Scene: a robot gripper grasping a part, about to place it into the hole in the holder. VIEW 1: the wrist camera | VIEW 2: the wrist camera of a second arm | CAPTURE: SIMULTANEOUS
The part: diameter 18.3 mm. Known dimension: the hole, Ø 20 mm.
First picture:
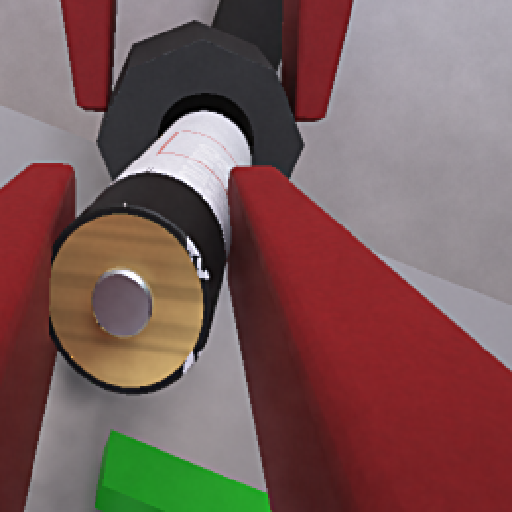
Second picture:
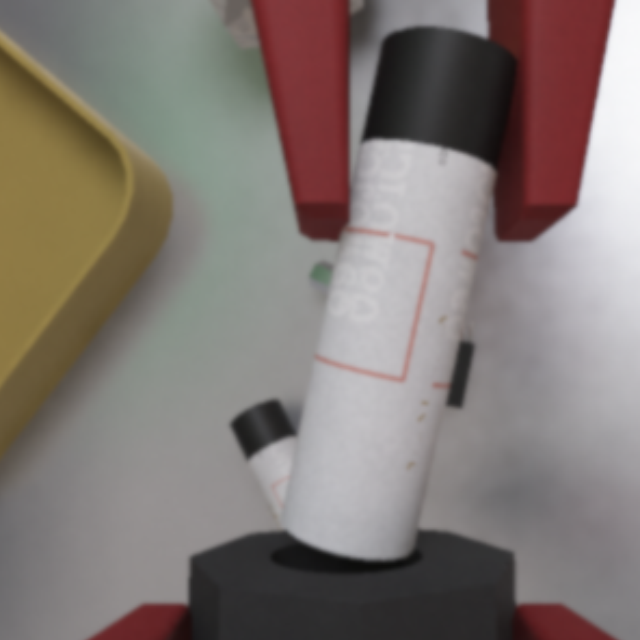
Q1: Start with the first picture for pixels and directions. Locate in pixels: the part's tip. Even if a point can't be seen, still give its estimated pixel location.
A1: (205, 157)

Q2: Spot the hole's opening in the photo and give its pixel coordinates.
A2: (205, 141)

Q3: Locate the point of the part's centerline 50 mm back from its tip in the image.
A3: (154, 246)

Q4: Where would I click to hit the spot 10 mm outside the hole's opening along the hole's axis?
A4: (209, 159)

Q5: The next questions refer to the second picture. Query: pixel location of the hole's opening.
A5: (346, 554)

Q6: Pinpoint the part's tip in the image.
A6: (346, 533)

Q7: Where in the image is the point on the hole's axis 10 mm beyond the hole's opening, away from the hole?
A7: (346, 477)

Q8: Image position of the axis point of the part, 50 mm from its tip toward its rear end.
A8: (425, 167)

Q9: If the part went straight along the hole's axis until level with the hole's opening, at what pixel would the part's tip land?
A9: (346, 550)

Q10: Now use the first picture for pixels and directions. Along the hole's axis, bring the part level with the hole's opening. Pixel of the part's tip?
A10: (204, 153)

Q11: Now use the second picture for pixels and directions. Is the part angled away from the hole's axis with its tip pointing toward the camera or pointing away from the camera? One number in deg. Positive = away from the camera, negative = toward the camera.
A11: 8

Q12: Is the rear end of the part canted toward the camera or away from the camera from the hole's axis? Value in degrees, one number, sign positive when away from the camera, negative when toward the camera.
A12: -8

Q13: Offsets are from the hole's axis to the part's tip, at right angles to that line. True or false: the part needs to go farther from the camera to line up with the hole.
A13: False

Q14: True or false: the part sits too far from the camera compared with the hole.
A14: True

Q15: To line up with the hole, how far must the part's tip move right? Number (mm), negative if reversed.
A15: 0.0

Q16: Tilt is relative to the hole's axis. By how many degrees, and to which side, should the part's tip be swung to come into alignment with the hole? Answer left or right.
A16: 12 degrees, right

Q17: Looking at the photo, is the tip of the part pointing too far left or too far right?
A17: It's pointing too far left.
